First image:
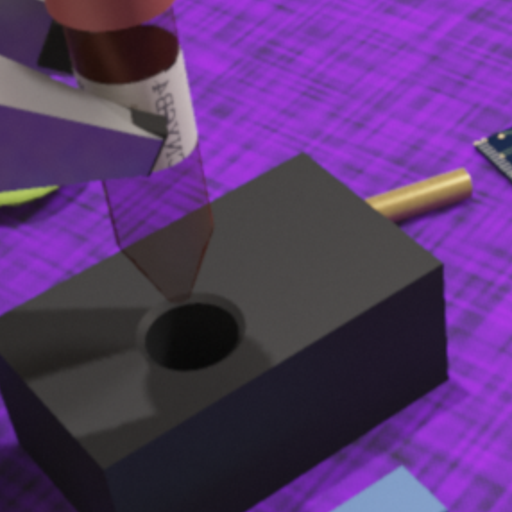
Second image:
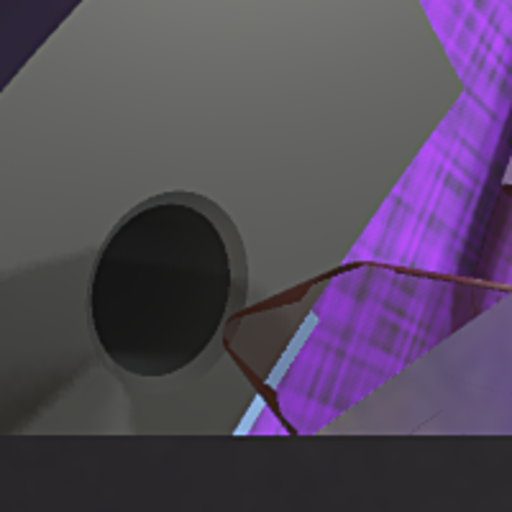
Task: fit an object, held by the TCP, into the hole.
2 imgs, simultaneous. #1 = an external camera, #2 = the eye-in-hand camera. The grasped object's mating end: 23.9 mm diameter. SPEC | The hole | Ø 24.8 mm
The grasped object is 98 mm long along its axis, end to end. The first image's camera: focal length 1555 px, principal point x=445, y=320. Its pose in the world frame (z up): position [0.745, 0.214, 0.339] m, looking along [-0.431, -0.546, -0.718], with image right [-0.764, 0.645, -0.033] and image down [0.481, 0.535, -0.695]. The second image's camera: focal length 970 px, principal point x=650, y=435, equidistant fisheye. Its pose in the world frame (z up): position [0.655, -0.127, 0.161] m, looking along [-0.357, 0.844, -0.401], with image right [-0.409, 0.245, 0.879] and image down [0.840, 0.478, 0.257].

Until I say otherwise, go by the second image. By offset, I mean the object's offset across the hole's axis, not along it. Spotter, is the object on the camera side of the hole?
No
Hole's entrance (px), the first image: x=190, y=331
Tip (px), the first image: x=178, y=295
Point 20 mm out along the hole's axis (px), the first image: x=178, y=276
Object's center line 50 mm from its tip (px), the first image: x=144, y=136
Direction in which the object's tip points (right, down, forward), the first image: [0.04, 0.72, 0.69]
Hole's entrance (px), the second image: x=171, y=293
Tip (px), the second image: x=239, y=333
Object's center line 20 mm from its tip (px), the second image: x=345, y=361
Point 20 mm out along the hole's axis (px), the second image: x=260, y=319
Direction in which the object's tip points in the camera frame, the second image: [-0.88, -0.22, 0.42]
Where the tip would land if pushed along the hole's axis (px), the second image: x=171, y=312
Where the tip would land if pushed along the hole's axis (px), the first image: x=188, y=338
